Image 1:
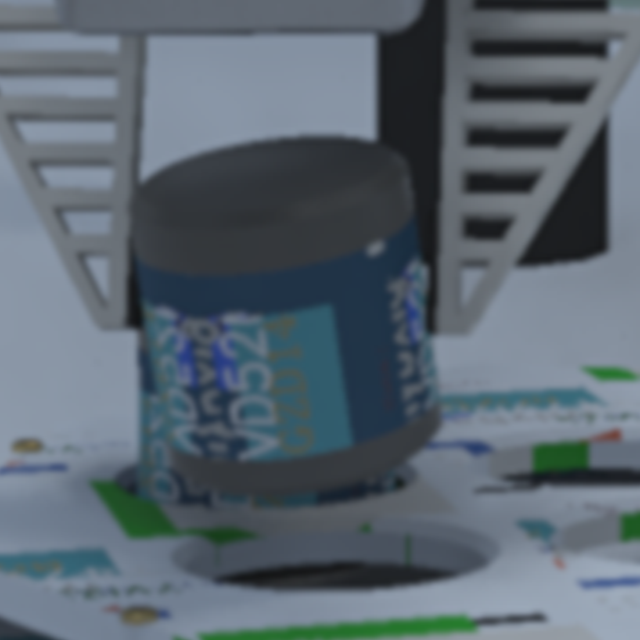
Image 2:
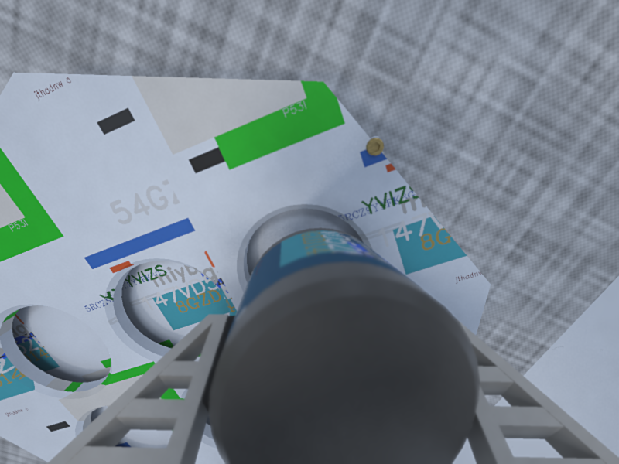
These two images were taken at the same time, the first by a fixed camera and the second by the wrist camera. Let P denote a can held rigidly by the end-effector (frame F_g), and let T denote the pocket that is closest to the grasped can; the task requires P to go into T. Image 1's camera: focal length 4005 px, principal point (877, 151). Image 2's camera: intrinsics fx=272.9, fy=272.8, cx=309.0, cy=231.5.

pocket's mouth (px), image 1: (337, 552)
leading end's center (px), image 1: (308, 449)
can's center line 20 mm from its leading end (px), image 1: (289, 328)
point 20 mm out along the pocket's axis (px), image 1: (336, 426)
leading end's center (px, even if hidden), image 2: (317, 294)
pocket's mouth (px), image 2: (305, 271)
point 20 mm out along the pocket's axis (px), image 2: (303, 303)
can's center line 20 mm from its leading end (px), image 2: (327, 328)
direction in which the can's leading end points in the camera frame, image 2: [-0.09, -0.18, 0.98]
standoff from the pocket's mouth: 16 mm
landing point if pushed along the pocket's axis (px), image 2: (317, 269)
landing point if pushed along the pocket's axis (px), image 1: (308, 553)
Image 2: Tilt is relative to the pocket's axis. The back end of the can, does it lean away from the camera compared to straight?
No
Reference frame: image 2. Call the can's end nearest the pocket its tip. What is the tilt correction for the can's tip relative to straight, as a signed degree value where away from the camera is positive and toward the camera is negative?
-9.4°
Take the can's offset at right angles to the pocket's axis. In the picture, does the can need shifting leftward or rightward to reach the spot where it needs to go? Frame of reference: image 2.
It needs shifting leftward.
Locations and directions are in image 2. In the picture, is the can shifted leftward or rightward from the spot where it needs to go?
It's shifted rightward.
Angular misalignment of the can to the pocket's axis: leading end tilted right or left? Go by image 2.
left
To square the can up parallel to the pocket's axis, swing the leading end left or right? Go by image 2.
right
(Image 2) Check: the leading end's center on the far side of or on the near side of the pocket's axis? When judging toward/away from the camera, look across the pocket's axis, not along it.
near side
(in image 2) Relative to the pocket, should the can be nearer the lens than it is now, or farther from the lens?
Farther
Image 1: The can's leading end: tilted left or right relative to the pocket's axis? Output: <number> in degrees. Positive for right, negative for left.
+7.7
